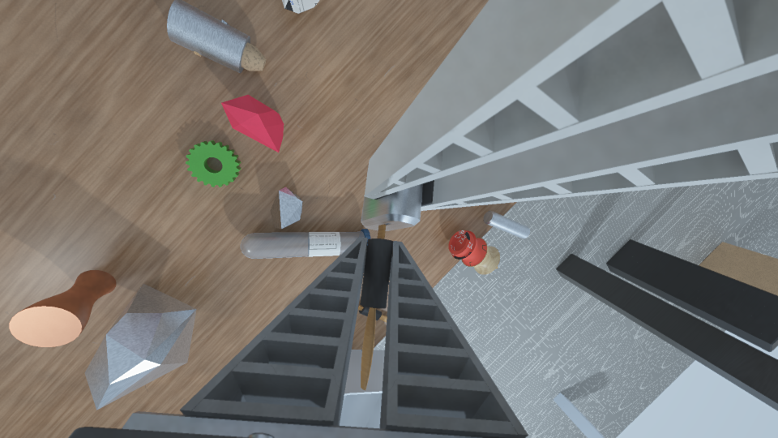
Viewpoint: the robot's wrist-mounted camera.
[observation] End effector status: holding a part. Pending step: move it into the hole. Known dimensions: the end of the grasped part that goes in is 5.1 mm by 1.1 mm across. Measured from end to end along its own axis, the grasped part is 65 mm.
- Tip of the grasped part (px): [382, 224]
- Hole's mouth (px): [386, 224]
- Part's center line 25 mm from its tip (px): [375, 283]
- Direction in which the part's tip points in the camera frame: [0.10, -0.97, 0.20]
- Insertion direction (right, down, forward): [0.10, -0.97, 0.21]
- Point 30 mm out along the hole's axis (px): [379, 292]
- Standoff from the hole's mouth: 1.3 mm
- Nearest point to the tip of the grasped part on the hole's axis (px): [386, 227]
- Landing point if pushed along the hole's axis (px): [382, 222]

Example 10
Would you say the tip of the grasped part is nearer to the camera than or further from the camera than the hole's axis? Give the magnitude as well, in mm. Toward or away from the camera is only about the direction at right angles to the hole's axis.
Hard to tell from this view: probably between 9.0 mm nearer and 1.0 mm further. A closer look or another angle would help.

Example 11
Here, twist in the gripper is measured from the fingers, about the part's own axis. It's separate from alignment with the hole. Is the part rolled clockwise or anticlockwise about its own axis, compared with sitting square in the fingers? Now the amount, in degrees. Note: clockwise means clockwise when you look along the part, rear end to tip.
Hard to tell from this view: probably between 56° clockwise and 16° clockwise. I'd look again from closer, or from another side.

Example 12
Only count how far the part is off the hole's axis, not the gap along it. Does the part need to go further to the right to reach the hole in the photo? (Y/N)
Y

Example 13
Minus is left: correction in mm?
2.0 mm

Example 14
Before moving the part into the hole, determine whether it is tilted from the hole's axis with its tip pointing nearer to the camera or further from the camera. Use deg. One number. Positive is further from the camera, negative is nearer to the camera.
-1

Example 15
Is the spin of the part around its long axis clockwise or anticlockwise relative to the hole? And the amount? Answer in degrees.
Unclear from this view: somewhere between 6° clockwise and 33° anticlockwise. A closer look or another angle would help.
